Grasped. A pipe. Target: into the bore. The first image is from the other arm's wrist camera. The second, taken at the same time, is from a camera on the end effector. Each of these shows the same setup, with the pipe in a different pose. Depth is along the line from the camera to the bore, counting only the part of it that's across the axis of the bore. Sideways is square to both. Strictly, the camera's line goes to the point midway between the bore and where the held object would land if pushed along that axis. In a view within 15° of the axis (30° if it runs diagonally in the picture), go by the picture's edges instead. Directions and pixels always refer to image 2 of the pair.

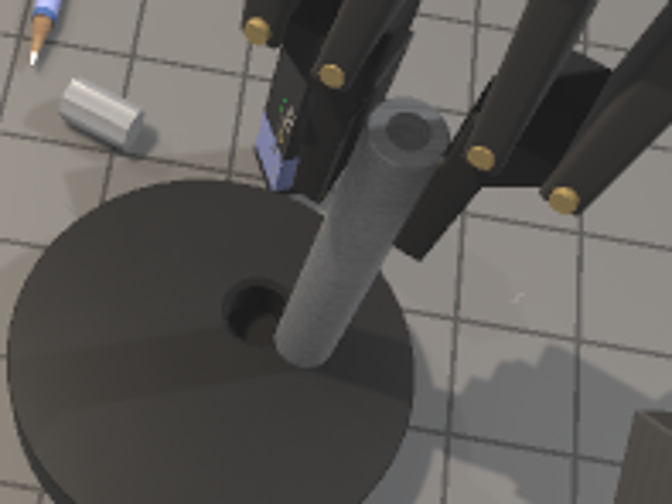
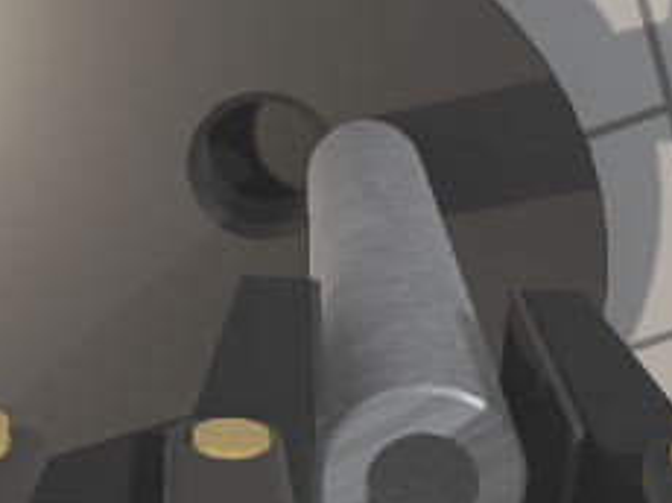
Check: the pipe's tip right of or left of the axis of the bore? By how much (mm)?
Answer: Right, 14.6 mm
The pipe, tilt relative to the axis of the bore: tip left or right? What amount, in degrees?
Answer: 0 deg
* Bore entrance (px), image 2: (263, 166)

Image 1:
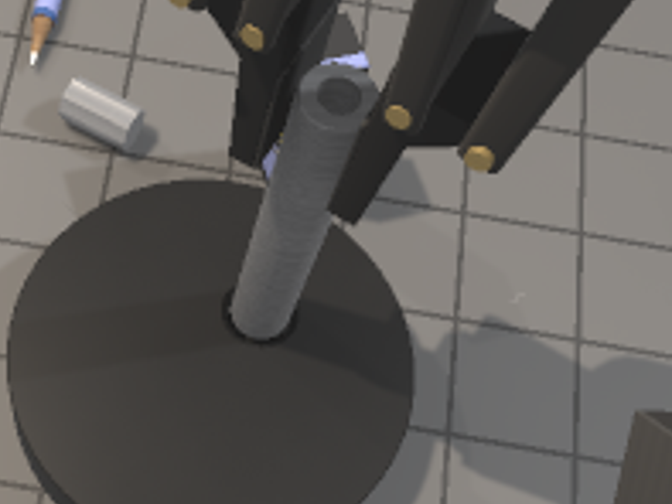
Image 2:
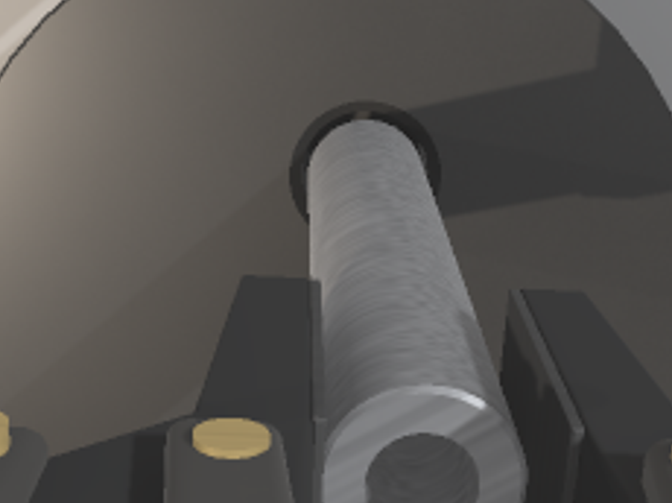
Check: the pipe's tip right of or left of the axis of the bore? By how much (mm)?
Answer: 0.0 mm
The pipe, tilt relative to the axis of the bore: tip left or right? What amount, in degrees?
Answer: 0 deg
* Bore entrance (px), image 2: (365, 176)

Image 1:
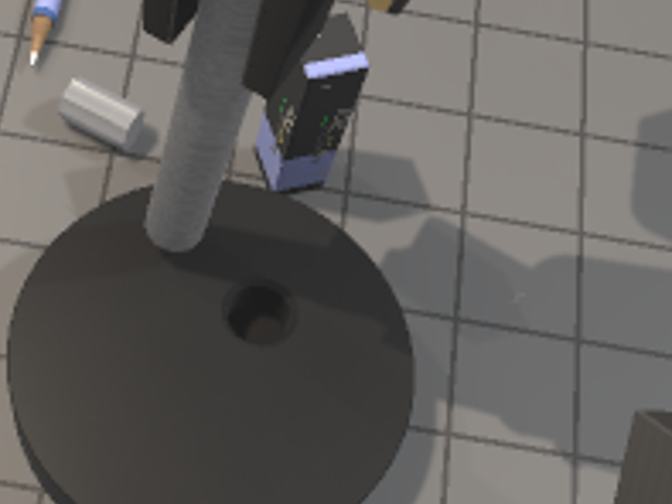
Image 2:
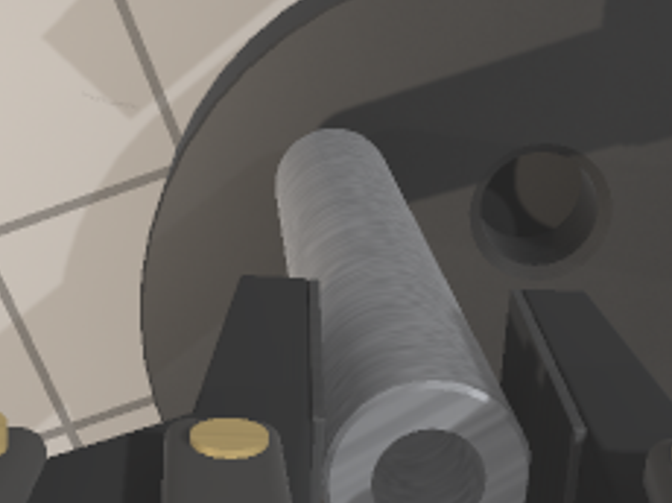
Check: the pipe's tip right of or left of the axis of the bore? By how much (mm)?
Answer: Left, 28.2 mm
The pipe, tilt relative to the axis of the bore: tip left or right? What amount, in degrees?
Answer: Left, 4 deg
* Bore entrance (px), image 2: (540, 213)

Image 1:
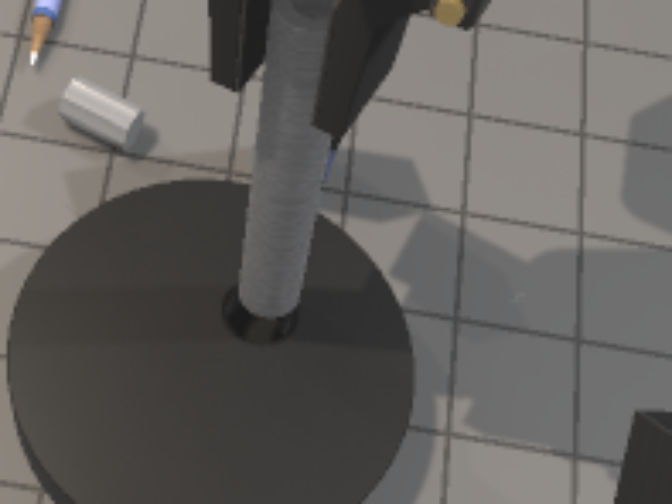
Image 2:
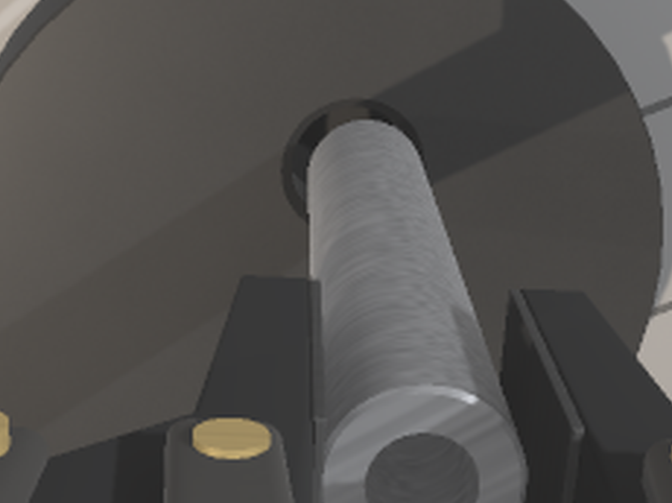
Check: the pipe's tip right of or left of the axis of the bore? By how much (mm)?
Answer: Right, 1.1 mm
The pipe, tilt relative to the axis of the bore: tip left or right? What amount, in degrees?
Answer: Right, 4 deg
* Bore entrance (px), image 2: (353, 169)
